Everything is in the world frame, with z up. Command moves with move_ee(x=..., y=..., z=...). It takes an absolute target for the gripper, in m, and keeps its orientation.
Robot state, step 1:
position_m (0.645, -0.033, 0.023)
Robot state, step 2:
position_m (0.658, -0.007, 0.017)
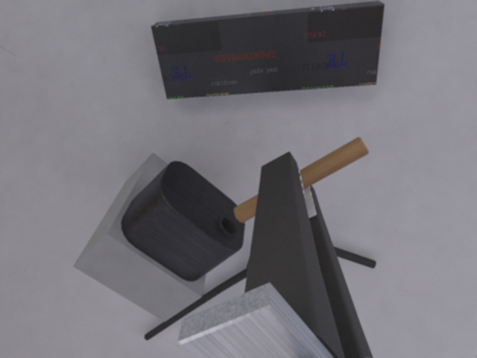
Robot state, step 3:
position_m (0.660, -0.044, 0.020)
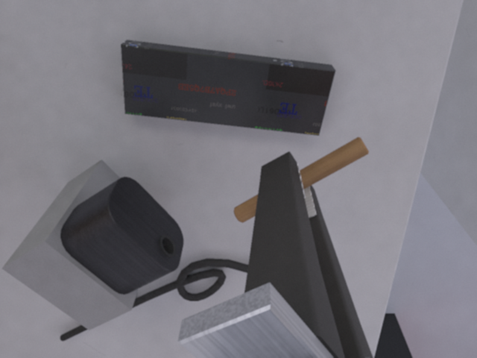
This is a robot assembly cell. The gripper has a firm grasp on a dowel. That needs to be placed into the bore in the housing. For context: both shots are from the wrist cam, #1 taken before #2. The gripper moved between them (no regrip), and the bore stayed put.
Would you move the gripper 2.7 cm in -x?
move_ee(x=0.633, y=-0.044, z=0.020)

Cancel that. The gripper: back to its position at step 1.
move_ee(x=0.645, y=-0.033, z=0.023)
